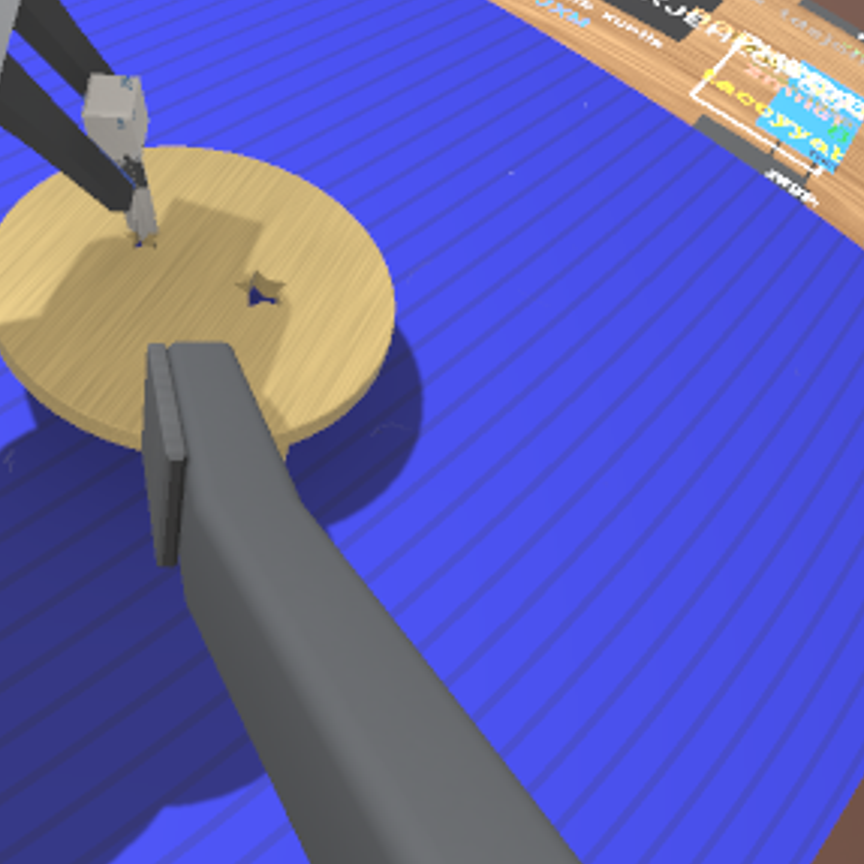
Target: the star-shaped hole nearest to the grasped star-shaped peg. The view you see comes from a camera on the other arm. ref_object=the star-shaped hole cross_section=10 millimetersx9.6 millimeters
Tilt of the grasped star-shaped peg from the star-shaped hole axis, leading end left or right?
right

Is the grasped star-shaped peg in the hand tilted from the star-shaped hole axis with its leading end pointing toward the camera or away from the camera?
away

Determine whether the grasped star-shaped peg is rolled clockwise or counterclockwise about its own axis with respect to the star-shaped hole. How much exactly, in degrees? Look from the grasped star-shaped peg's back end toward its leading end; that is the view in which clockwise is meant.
Hard to tell from this view: somewhere between 2° clockwise and 32° counterclockwise. I'd look again from closer, or from another side.

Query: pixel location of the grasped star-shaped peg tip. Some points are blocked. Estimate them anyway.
[144, 226]

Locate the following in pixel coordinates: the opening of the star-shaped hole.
[143, 237]

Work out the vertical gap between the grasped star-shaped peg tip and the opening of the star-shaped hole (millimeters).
3.7 mm

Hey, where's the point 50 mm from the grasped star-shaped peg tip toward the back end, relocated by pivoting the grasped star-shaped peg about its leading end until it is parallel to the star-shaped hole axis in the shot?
[157, 67]

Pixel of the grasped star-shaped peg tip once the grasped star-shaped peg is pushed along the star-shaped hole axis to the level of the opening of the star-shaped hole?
[143, 237]
